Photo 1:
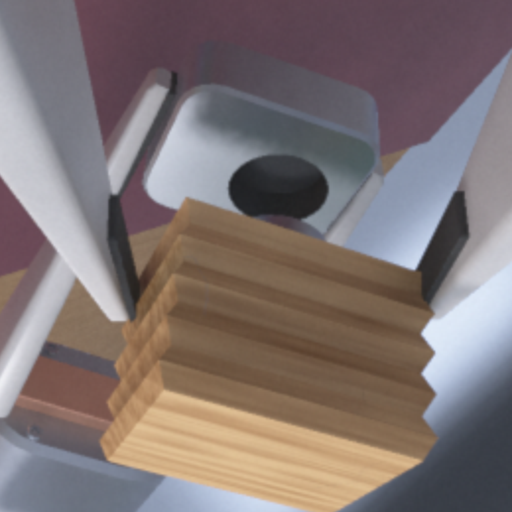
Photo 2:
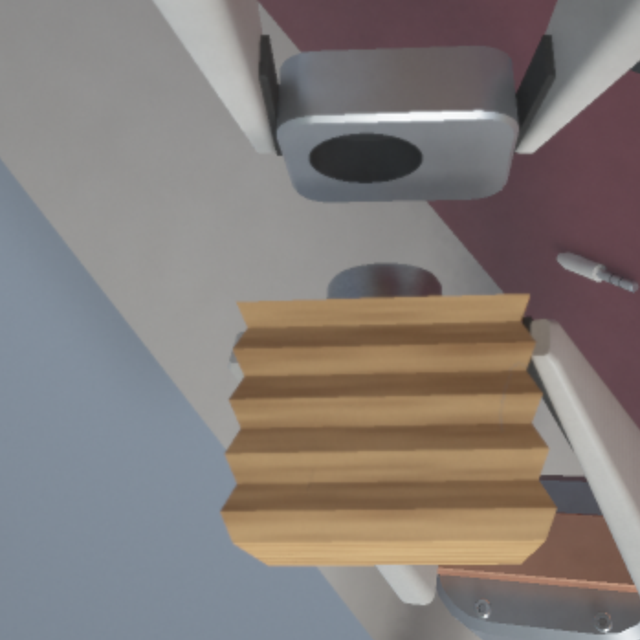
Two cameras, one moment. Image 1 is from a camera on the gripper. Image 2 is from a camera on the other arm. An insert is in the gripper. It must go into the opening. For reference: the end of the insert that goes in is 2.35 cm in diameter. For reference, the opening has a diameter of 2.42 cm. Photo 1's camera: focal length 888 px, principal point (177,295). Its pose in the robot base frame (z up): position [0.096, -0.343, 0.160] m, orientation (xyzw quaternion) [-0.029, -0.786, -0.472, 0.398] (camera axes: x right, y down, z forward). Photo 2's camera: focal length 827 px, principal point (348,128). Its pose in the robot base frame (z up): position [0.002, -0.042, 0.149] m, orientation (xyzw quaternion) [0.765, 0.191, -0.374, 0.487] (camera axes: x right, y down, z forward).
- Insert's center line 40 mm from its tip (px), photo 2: (389,495)
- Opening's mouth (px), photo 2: (365,159)
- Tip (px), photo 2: (384,285)
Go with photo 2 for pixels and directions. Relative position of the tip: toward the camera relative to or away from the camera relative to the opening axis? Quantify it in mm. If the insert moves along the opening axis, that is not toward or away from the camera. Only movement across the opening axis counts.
Away, 8 mm
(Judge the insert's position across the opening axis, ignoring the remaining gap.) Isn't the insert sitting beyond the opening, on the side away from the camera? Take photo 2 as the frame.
Yes
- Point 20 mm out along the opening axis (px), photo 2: (365,249)
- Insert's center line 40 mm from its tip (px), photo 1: (259,415)
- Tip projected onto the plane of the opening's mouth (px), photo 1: (278,165)
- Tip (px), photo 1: (275,247)
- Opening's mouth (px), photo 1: (277,190)
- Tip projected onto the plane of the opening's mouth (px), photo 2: (382,174)
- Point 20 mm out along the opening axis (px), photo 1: (275,254)
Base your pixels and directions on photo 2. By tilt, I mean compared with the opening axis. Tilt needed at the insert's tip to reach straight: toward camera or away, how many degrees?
Toward, 5°
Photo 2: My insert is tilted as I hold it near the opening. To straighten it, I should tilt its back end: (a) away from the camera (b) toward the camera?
a
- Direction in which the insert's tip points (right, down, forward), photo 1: [0.14, -0.84, 0.53]
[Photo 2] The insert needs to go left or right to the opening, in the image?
Left
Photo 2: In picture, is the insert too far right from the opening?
Yes
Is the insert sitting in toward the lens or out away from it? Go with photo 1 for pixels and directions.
in
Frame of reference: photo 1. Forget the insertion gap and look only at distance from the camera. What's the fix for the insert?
Move it away from the camera.
